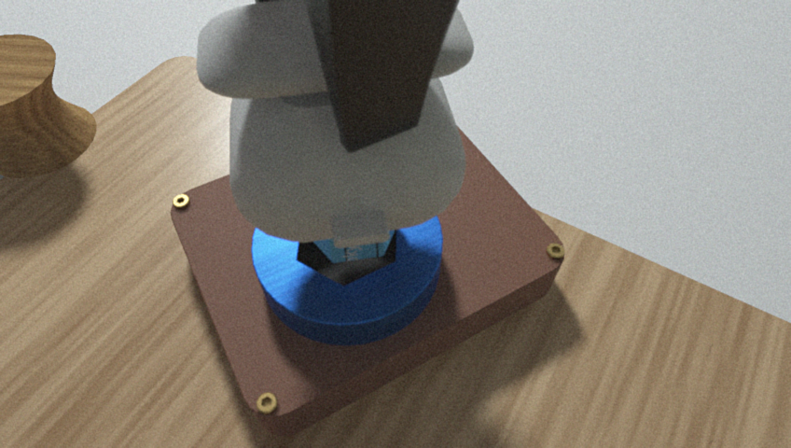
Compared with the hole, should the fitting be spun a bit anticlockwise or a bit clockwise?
anticlockwise

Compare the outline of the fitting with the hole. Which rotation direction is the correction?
Counterclockwise

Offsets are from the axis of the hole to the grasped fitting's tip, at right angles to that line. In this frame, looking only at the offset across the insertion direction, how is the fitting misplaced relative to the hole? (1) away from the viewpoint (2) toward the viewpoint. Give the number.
1

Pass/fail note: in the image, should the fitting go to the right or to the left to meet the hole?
To the left
